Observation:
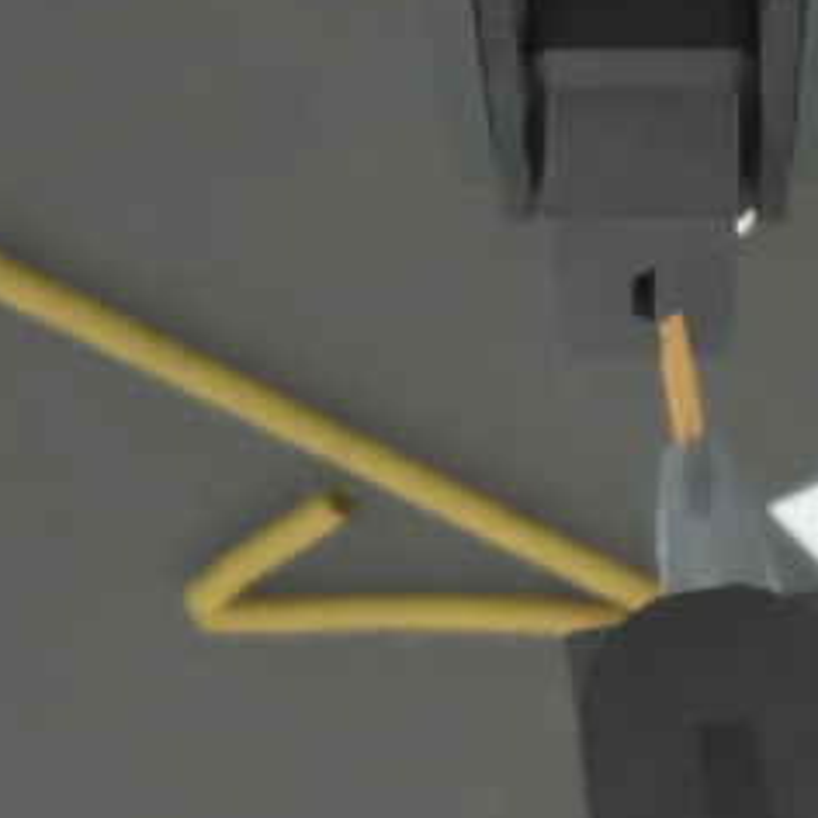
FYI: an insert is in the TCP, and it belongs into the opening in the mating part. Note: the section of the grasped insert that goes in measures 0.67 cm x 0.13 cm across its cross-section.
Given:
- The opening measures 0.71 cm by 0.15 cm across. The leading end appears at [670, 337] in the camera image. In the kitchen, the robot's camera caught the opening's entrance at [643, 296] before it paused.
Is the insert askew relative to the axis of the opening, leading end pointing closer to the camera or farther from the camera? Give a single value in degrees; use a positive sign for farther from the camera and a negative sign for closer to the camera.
1

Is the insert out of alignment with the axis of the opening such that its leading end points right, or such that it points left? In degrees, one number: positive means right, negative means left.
-10
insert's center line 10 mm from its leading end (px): [697, 477]
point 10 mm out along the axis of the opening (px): [642, 437]
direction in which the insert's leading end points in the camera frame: [-0.17, -0.93, 0.33]
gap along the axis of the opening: 3.0 mm
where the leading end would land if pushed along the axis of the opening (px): [670, 296]
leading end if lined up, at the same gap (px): [643, 337]
